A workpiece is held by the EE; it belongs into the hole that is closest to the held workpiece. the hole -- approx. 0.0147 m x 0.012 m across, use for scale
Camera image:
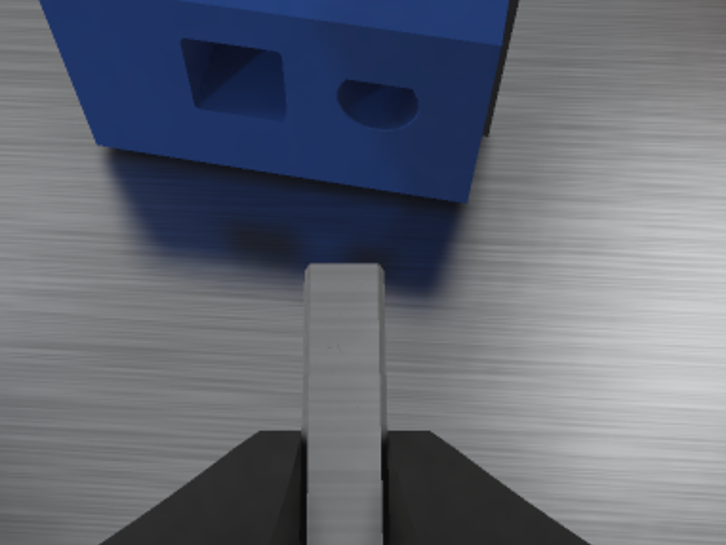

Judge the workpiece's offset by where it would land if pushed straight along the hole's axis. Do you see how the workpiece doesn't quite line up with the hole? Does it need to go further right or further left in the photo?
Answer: It needs to go further left.
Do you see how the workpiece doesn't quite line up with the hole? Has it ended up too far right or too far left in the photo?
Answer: It's ended up too far right.
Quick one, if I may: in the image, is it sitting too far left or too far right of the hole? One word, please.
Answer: right
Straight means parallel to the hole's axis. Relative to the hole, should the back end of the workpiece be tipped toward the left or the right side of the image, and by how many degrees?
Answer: Toward the left side, 11 degrees
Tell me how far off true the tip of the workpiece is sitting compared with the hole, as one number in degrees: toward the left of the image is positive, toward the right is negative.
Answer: 11°
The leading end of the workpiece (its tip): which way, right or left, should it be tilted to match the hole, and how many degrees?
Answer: Right, 11°
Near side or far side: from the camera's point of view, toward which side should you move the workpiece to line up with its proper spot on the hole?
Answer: Far side
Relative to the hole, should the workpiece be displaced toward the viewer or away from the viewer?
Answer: Away from the viewer
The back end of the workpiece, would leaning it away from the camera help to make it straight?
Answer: Yes
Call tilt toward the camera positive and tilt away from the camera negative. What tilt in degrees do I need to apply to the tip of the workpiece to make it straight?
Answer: +2°
